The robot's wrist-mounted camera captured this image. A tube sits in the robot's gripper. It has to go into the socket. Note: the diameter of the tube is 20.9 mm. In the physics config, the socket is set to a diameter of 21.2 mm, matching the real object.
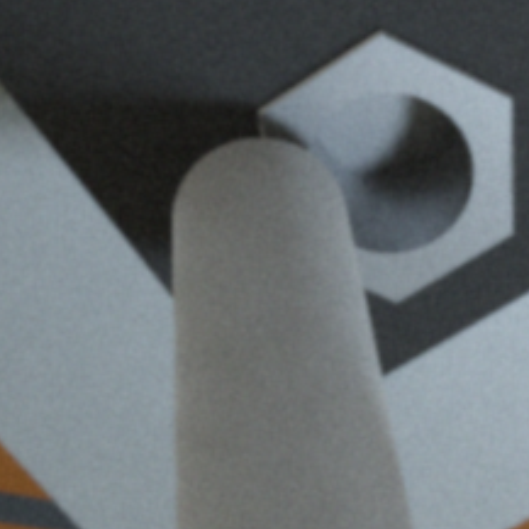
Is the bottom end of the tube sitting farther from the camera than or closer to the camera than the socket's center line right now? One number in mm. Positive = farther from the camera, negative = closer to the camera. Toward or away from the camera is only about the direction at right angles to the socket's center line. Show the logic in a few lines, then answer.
Leading end at (260, 222), socket at (389, 175)
Gap along the axis ≈ 9.4 mm
Pushed straight in, it lands at (264, 190)
Its miss has a component of 23.9 px farther from the camera
Scale that way ≈ 7.61 px/mm
Offset = 23.9 / 7.61 = 3.1 mm
Final answer: 3.1
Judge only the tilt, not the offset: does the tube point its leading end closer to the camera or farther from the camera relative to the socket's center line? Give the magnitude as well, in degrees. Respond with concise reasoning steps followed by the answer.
If it were straight, the tube would be seen about 24° from end-on
It's seen about 24° from end-on
Its back end leans 24 - 24 = 0°
Final answer: 0 degrees
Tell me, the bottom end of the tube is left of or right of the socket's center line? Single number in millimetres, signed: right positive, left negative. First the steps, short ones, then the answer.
Leading end at (260, 222), socket at (389, 175)
Gap along the axis ≈ 9.4 mm
Pushed straight in, it lands at (264, 190)
Its miss has a component of 124.1 px left
Scale that way ≈ 8.03 px/mm
Offset = 124.1 / 8.03 = 15.5 mm
Final answer: -15.5
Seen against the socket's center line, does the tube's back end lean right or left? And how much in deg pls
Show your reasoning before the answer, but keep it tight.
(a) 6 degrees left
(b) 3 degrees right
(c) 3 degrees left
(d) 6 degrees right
Leading end at (260, 222)
50 mm back along its center line: (283, 433)
If it were straight, that would be at (231, 438)
The difference has a component of 51.5 px right
At about 10.34 px/mm, that's 51.5 / 10.34 = 5.0 mm
Its back end leans asin(5.0 / 50) = 6° that way, so its leading end points left
Final answer: d
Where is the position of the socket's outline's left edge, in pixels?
(304, 169)
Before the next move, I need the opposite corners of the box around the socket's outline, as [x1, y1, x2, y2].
[304, 92, 473, 253]
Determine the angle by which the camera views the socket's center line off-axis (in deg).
23
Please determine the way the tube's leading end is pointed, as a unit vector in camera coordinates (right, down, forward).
[-0.10, -0.59, 0.80]
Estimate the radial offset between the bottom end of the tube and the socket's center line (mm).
15.8
